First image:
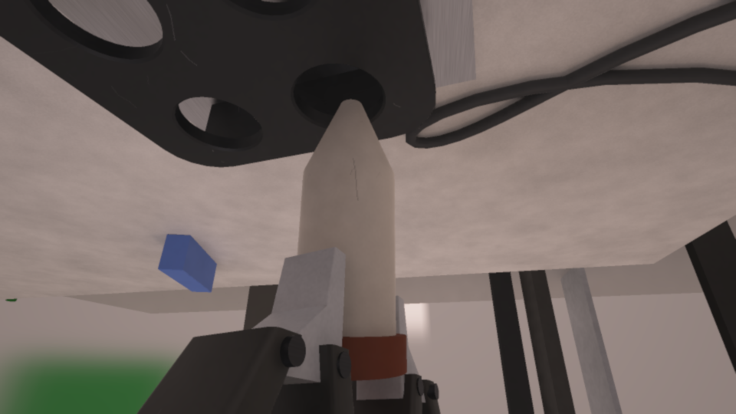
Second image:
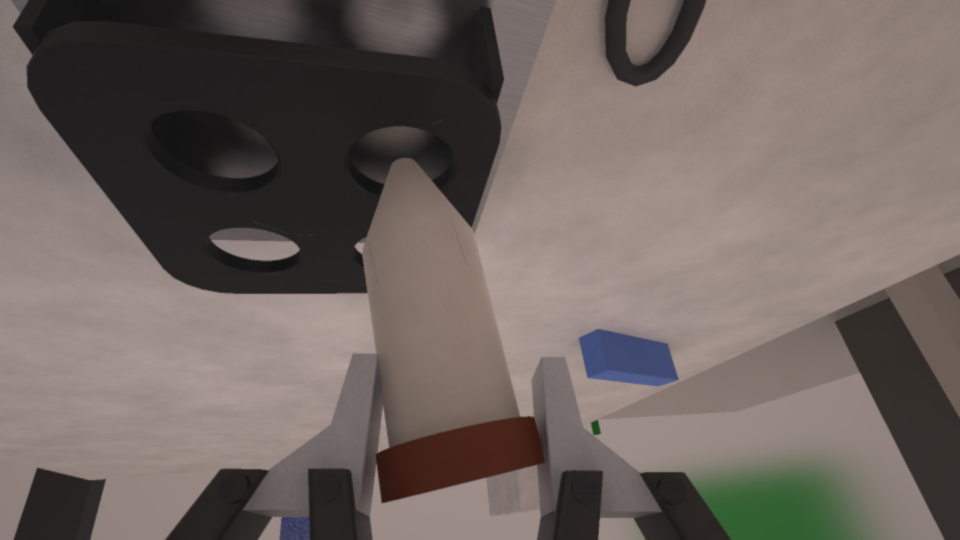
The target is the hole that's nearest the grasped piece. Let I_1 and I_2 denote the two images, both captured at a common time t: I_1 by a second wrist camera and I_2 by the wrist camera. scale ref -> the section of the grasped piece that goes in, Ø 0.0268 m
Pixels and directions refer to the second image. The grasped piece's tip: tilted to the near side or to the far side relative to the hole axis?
near side

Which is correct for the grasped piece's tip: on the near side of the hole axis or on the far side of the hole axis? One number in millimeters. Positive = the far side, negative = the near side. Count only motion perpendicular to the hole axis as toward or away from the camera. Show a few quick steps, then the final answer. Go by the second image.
The second image: tip at [403, 166], hole at [402, 168]
The first image: tip at [351, 105], hole at [338, 100]
Let g be the gap along the axis, d the offset away from the second image's camera, and s the offset to the right in the second image
s ≈ 0.4 mm
In the second image it looks -0.7 mm out along the axis: 0.75 g + 0.66 d = -0.7
In the first image it looks 4.1 mm across the axis (right is positive): -0.88 d + 0.48 s = 4.1
Solving: g = 3.0 mm, d = -4.4 mm
Final answer: -4.4

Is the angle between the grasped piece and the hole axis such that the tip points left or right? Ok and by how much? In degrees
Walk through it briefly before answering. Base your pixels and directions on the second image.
Tip at [403, 166]
50 mm back along its center line: [440, 351]
If it were straight, that would be at [409, 350]
The difference has a component of 30.8 px right
At about 4.75 px/mm, that's 30.8 / 4.75 = 6.5 mm
Its back end leans asin(6.5 / 50) = 7° that way, so its tip points left
Final answer: 7° left
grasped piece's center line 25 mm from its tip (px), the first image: [349, 179]
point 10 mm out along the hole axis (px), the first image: [337, 125]
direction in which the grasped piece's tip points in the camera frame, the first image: [0.01, -0.96, 0.30]
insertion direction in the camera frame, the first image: [0.01, -0.90, 0.43]
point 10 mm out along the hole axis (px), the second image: [403, 198]
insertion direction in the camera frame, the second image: [-0.10, -0.87, 0.48]
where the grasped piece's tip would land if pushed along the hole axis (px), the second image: [403, 157]
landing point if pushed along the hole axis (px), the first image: [351, 98]

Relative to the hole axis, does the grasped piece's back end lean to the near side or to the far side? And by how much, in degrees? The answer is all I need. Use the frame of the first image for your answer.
8° to the far side
